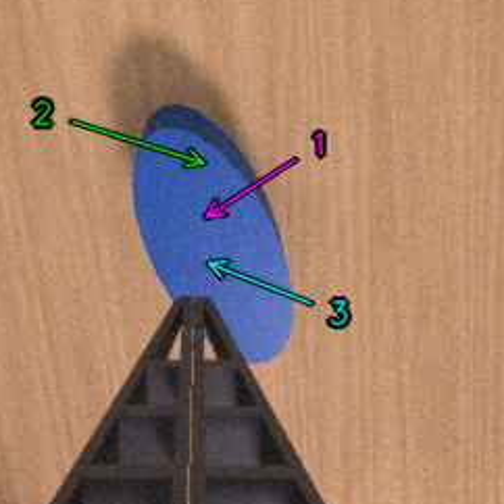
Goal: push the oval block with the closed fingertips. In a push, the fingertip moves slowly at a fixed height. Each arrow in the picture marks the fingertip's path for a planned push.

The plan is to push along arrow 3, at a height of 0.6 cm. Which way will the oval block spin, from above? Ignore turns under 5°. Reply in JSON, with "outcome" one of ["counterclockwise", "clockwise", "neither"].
{"outcome": "clockwise"}
